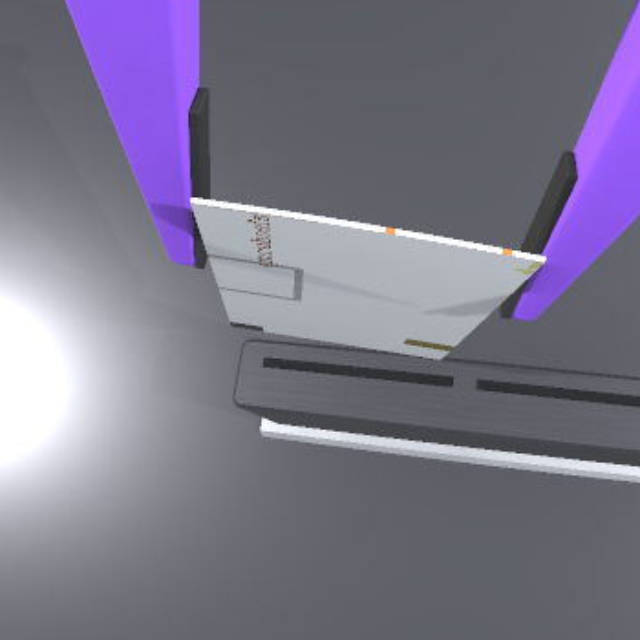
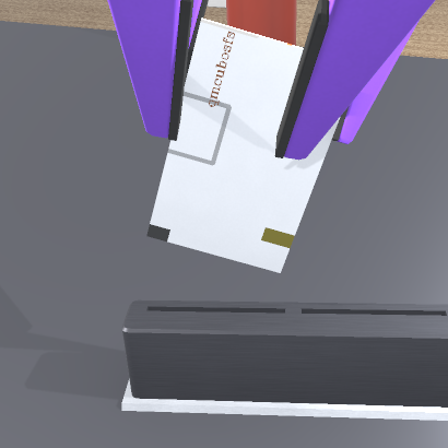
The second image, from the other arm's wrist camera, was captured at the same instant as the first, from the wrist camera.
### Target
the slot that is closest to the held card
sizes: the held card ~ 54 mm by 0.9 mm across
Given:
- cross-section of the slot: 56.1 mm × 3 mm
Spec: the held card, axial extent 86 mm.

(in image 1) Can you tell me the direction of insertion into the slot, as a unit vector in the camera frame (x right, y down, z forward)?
[0.24, 0.19, 0.95]
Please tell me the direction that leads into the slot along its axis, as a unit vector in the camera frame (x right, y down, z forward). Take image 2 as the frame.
[0.05, 0.87, 0.49]
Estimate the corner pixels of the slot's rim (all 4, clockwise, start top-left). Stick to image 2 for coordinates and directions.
[147, 306], [285, 308], [285, 313], [146, 310]
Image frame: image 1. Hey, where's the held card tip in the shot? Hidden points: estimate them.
[336, 341]
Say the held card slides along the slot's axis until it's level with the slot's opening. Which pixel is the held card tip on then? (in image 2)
[217, 305]
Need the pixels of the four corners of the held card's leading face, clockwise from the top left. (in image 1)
[237, 324], [435, 355], [435, 359], [237, 327]
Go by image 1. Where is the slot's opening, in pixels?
[355, 371]
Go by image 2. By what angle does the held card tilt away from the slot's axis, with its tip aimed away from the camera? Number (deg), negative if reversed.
2
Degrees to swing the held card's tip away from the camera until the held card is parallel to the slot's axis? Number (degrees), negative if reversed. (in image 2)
-2
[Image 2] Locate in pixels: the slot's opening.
[215, 309]
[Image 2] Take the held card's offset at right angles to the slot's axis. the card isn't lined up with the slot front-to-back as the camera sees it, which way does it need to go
forward, toward the camera
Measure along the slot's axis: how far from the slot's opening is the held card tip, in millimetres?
24.4 mm
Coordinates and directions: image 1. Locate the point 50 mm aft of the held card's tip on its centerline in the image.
[351, 290]
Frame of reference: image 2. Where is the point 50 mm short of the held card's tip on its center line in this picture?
[250, 140]
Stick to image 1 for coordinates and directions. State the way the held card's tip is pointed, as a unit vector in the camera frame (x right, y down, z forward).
[-0.07, 0.15, 0.99]
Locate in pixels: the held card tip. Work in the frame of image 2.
[213, 254]
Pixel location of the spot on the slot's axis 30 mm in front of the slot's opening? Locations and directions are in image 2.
[211, 246]
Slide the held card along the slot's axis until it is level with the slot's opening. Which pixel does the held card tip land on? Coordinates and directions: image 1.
[358, 361]
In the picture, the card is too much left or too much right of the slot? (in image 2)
Too much right
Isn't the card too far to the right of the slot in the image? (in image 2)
Yes
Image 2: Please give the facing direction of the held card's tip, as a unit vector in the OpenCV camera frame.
[-0.26, 0.83, 0.49]
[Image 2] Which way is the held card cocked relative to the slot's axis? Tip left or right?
left
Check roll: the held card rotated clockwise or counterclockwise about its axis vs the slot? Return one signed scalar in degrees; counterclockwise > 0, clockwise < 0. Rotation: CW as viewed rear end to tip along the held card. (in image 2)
0
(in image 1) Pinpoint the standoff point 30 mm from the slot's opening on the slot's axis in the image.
[327, 347]
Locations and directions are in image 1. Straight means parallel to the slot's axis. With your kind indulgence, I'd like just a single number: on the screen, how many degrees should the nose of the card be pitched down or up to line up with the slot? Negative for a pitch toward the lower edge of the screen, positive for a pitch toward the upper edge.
-3°
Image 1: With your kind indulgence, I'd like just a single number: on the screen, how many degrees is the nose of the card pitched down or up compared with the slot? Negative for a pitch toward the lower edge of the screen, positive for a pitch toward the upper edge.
+3°
